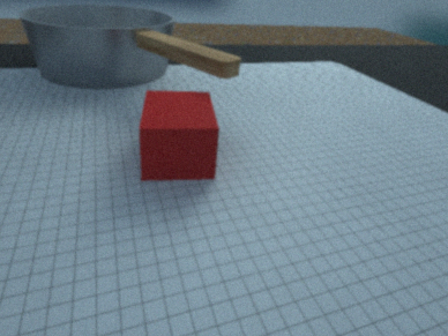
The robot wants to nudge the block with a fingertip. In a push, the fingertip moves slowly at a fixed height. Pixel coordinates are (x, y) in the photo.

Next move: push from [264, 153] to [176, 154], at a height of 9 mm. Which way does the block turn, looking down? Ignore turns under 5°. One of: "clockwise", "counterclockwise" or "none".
clockwise
